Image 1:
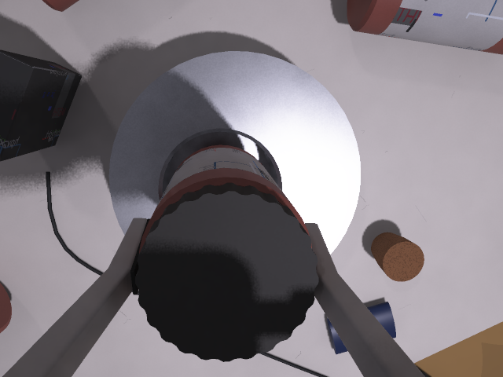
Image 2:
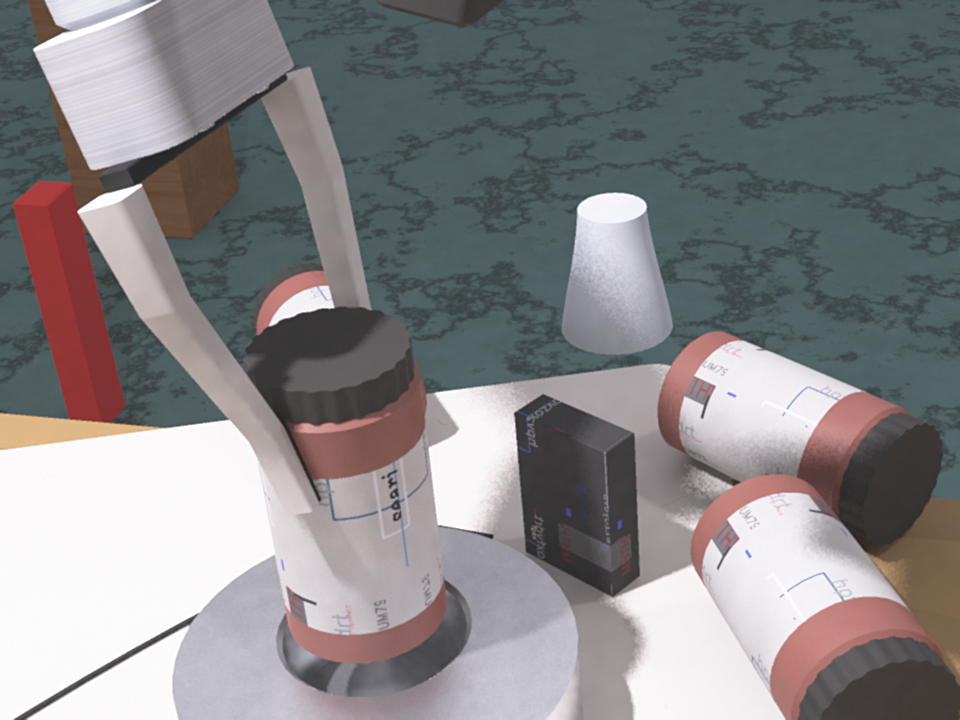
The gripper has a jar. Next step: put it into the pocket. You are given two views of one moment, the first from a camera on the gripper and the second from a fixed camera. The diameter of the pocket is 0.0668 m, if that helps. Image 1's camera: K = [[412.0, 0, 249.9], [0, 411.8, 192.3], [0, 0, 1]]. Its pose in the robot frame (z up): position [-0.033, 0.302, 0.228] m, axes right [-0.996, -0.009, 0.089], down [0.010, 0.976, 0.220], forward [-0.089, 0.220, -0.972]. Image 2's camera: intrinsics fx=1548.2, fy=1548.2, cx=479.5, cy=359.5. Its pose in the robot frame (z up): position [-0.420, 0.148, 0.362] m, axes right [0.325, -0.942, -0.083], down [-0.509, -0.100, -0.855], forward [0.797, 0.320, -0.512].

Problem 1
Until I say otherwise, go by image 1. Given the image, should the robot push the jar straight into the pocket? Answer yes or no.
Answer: Yes. It's lined up and straight, so guide it straight in.
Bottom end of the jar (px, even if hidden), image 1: [221, 195]
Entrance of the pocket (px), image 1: [221, 190]
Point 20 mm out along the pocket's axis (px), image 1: [222, 199]
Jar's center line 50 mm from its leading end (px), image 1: [223, 221]
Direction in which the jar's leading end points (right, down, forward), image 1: [-0.09, -0.22, 0.97]
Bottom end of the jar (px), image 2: [368, 613]
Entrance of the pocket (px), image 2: [374, 628]
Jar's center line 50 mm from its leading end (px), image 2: [350, 500]
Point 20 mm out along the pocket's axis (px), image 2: [367, 584]
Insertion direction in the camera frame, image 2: [0.08, 0.86, 0.51]
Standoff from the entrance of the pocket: 6.8 mm
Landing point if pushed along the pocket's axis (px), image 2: [370, 627]
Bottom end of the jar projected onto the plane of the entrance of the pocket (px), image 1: [221, 193]
